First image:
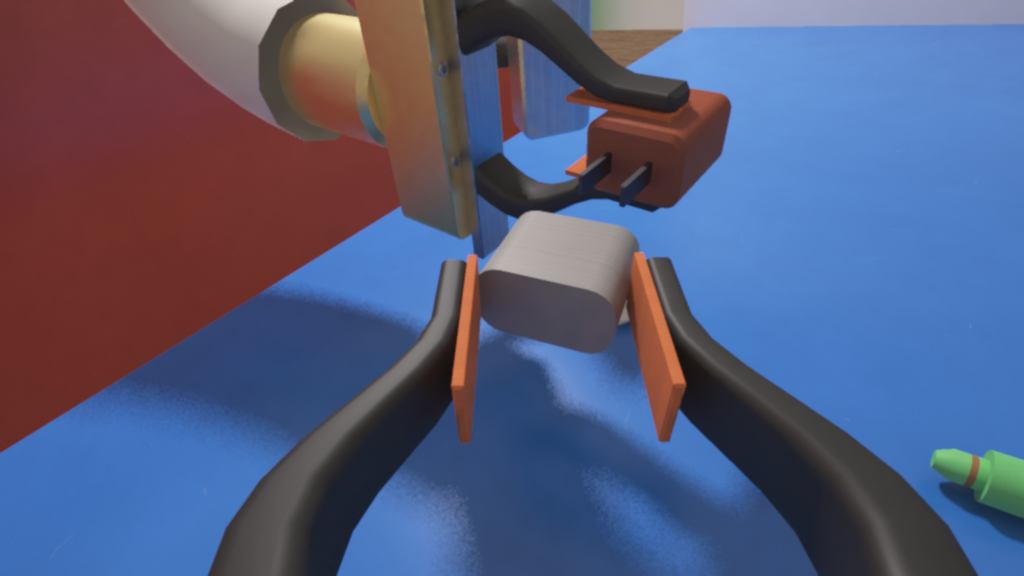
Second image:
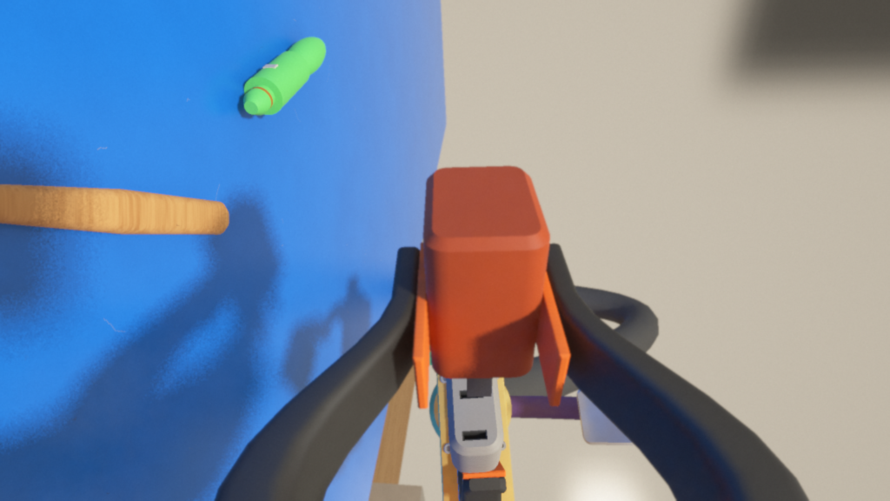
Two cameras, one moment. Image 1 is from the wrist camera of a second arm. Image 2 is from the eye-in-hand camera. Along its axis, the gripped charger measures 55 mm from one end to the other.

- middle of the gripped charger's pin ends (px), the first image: [600, 191]
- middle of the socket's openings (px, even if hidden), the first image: [565, 243]
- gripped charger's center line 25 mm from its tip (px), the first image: [641, 155]
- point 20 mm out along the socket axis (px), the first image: [587, 203]
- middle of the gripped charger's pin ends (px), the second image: [477, 375]
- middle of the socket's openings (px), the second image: [473, 414]
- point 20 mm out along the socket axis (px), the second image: [473, 390]
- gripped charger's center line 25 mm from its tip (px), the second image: [479, 307]
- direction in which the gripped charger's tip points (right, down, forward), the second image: [0.03, 0.80, 0.60]
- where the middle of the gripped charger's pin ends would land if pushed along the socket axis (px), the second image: [476, 407]
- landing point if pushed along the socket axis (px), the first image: [574, 241]
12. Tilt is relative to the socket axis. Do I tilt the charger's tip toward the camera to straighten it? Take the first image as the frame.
Yes.
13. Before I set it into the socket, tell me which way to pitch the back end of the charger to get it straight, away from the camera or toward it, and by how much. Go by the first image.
Away from the camera by 7°
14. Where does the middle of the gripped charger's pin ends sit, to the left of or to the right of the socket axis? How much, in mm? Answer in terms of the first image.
1.5 mm right
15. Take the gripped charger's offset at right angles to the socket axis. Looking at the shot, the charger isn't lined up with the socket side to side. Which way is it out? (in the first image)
Right
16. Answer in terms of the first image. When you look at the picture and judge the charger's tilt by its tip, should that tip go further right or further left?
The tip should go further right.
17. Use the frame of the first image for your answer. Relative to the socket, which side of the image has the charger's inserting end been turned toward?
Left
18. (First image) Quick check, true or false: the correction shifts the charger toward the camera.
False
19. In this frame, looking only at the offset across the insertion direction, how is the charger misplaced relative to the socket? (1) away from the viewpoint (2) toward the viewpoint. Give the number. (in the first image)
2
